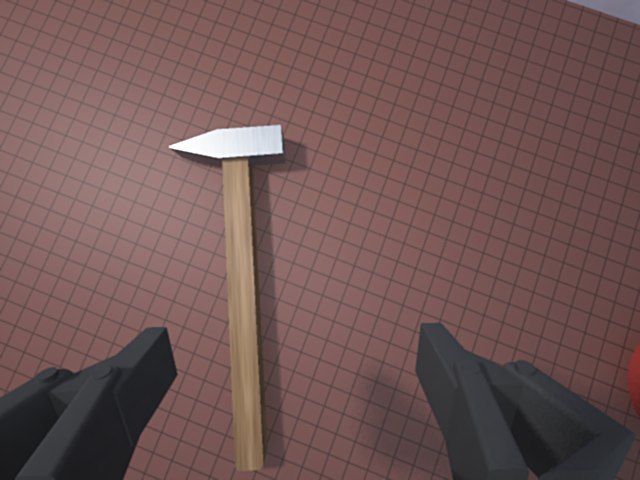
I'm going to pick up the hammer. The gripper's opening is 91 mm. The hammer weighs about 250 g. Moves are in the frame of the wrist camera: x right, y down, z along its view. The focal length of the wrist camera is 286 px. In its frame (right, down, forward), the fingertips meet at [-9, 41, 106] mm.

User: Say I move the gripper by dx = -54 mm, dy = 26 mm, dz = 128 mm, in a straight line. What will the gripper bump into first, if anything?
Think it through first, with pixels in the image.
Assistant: Path of the gripper's tip: [295, 350] to [242, 321]
Height above the table: 107 mm to -24 mm
After 112 mm, a finger hits the table at [311, 336].
Answer: The table

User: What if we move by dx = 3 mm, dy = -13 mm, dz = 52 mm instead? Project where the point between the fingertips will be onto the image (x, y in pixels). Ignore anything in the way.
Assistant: [308, 290]

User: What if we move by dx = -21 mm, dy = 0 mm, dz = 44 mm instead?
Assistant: [262, 318]

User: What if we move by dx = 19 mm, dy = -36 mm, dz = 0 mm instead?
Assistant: [347, 254]

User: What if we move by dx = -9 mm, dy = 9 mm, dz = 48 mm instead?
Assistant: [285, 332]

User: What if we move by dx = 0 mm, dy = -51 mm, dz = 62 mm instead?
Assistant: [304, 221]

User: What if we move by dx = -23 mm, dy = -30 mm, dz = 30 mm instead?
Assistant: [252, 262]

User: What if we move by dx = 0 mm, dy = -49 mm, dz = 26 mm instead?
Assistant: [300, 223]
